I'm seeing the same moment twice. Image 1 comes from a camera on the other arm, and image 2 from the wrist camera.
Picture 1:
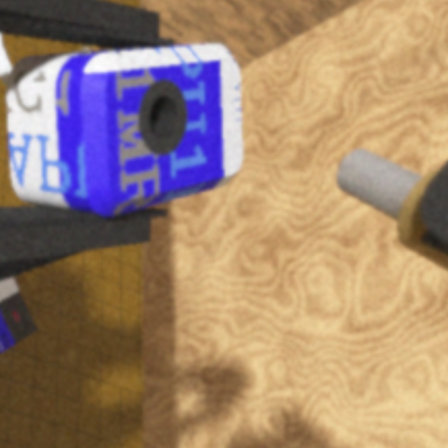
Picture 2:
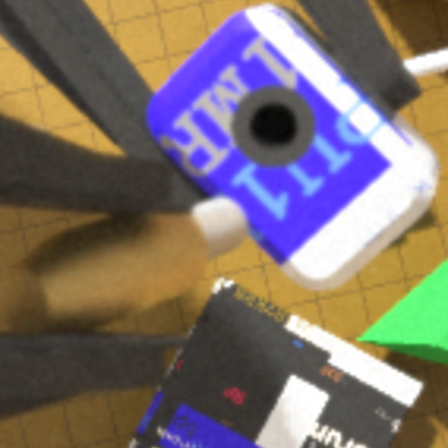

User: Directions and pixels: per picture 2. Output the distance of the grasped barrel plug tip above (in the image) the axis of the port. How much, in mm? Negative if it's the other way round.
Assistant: -7.1

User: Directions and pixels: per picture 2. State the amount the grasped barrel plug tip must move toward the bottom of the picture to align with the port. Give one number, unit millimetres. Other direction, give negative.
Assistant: -7.1

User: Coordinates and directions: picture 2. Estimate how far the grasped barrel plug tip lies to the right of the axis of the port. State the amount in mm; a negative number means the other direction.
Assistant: -0.5

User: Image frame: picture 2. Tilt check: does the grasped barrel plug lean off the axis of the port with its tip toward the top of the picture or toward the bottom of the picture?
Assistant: Up

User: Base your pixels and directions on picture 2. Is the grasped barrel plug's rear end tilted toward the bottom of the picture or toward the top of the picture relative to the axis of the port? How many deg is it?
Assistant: Down, 3°

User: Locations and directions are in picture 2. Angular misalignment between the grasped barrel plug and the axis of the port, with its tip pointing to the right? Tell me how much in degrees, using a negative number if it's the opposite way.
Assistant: 21

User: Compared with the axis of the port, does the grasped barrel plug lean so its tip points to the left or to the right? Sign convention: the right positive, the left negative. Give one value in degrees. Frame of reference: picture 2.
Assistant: 21
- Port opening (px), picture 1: [163, 117]
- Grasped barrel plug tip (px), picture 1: [349, 168]
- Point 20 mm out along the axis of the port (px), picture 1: [302, 123]
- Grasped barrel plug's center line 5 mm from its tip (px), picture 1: [384, 185]
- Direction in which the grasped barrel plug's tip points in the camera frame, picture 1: [-0.45, -0.35, 0.82]
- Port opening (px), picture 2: [273, 126]
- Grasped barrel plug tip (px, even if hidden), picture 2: [228, 223]
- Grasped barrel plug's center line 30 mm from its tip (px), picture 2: [44, 294]
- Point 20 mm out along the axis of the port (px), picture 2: [242, 151]
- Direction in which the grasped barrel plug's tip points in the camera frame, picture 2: [0.68, -0.24, 0.69]
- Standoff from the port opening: 23.1 mm
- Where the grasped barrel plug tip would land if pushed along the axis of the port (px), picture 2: [266, 186]
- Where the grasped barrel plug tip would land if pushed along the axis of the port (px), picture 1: [186, 154]
